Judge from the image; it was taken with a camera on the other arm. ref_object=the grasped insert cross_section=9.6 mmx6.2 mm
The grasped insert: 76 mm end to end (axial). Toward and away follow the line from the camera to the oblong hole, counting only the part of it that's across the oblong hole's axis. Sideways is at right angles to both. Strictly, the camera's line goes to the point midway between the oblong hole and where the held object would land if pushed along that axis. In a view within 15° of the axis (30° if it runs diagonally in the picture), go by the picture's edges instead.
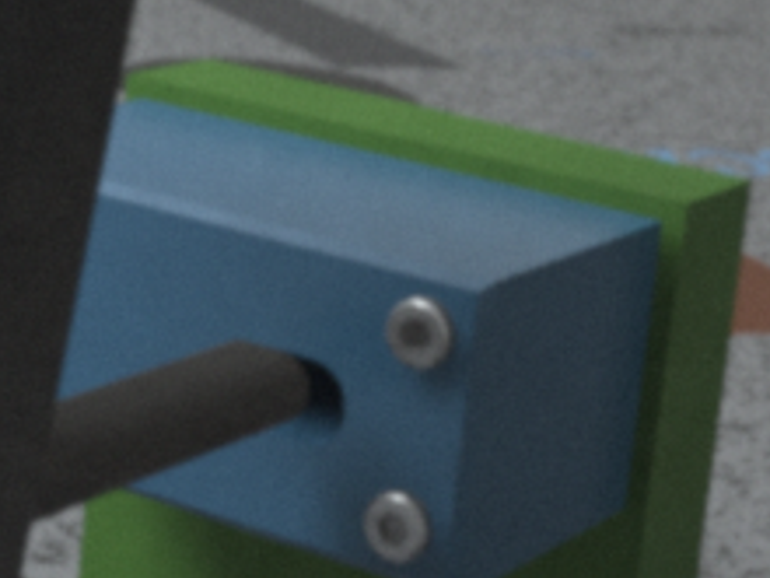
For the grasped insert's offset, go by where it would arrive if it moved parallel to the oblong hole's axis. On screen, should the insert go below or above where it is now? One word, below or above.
below
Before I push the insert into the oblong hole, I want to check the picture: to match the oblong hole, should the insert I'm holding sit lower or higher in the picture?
lower
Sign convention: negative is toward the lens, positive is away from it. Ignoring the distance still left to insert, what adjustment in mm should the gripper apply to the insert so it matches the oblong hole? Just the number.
3
